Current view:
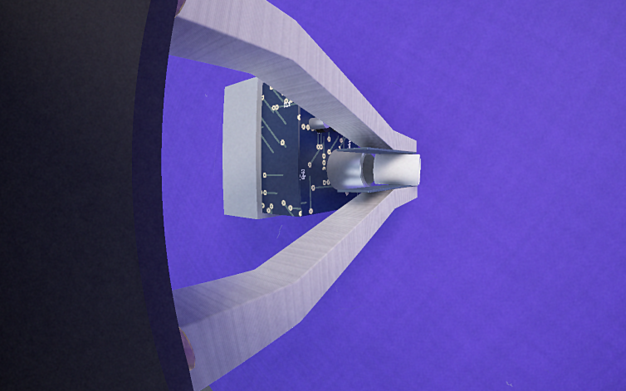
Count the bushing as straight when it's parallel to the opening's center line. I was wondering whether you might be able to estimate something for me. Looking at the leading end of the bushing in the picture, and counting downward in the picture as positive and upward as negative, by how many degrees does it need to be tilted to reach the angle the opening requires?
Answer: +3°

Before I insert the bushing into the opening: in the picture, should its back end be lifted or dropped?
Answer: Lifted

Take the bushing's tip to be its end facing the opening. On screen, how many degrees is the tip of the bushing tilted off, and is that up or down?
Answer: 3°, up

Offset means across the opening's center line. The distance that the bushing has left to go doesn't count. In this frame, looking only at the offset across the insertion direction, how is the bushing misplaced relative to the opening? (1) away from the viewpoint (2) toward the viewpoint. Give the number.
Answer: 2

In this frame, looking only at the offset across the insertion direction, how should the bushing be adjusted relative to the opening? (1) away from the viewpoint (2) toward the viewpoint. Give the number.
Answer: 1

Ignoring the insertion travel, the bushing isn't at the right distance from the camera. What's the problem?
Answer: It's too close to the camera.

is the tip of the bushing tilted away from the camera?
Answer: no

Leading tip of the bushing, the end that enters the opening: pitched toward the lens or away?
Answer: Toward the lens
